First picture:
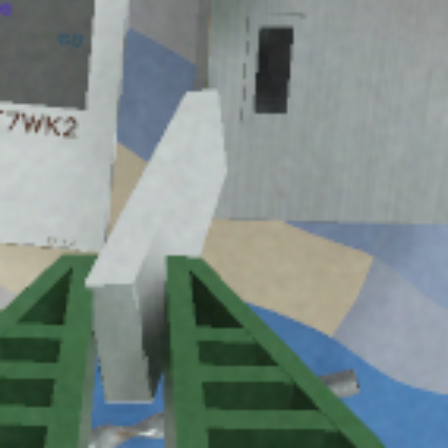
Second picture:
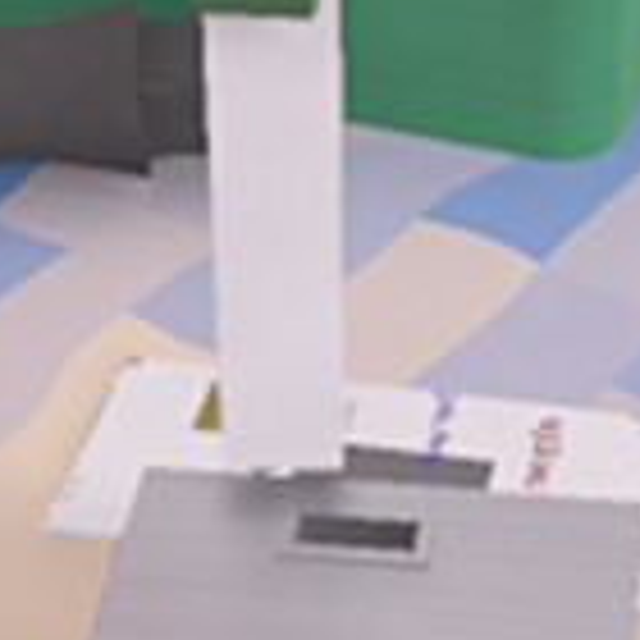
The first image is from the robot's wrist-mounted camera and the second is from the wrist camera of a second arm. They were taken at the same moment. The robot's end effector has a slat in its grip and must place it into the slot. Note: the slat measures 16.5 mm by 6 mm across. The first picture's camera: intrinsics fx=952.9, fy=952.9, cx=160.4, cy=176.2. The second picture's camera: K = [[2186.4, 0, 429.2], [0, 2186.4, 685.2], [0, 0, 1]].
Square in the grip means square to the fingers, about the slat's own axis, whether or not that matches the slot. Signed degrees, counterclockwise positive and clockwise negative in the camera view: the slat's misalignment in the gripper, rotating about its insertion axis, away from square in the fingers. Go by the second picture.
9°
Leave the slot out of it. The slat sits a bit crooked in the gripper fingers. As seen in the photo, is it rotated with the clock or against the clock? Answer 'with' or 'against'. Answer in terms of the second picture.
against
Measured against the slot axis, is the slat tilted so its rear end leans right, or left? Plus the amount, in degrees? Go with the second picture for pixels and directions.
2° right
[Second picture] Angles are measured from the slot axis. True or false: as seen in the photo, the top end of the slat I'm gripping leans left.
False
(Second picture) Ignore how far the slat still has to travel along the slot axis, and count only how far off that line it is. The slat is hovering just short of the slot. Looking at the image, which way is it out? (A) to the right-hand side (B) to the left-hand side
B
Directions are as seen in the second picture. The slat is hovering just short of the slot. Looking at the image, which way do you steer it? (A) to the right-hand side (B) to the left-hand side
A
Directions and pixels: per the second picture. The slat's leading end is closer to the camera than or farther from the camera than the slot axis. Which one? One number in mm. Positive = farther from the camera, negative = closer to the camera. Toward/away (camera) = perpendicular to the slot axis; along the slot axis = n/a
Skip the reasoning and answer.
14.0
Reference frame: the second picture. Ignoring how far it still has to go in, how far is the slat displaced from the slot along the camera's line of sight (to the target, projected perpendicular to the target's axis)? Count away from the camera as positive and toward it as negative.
+14.0 mm
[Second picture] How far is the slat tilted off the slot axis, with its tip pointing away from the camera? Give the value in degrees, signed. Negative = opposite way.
-11
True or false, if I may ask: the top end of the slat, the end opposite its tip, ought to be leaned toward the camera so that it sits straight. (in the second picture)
True
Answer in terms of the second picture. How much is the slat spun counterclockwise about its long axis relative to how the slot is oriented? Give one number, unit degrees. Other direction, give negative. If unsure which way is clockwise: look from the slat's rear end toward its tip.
9
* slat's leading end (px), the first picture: (207, 131)
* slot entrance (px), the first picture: (273, 70)
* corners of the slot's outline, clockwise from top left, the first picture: (259, 26), (294, 27), (286, 113), (253, 112)
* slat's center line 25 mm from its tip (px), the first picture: (186, 181)
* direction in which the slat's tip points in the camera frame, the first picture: [0.18, -0.38, 0.91]
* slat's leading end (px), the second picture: (283, 459)
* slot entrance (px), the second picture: (355, 532)
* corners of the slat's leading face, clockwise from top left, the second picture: (225, 449), (342, 448), (343, 469), (223, 470)
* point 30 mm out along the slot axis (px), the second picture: (348, 352)
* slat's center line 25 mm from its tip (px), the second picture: (279, 292)
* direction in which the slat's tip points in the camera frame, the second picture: [-0.01, 0.83, 0.55]
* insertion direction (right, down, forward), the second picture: [0.01, 0.71, 0.71]
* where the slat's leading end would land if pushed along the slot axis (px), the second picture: (284, 470)
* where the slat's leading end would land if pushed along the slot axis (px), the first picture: (206, 128)
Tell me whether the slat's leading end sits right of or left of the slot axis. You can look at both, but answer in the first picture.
left
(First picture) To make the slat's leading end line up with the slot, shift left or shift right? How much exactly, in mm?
15.3 mm right
